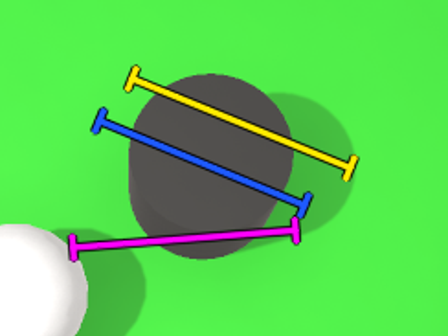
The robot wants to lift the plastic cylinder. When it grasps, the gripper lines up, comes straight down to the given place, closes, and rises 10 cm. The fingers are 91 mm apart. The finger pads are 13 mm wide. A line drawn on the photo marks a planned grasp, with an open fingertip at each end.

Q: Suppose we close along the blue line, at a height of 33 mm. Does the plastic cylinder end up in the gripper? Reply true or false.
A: true
